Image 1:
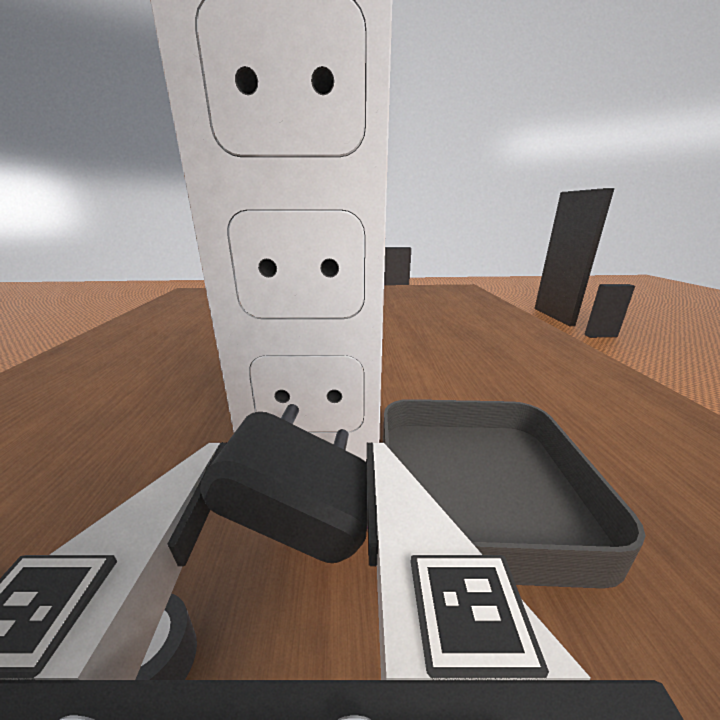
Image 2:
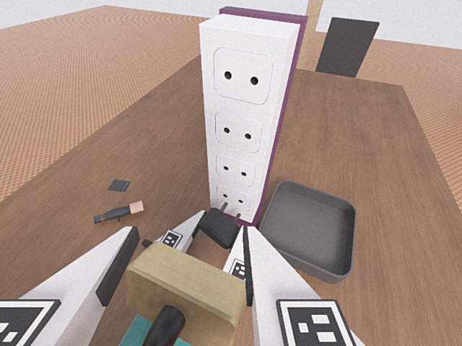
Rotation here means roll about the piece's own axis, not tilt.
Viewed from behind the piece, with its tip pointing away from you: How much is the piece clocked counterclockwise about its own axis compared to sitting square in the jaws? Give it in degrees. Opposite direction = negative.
-28

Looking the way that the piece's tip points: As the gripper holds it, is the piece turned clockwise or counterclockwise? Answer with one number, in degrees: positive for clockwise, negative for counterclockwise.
28
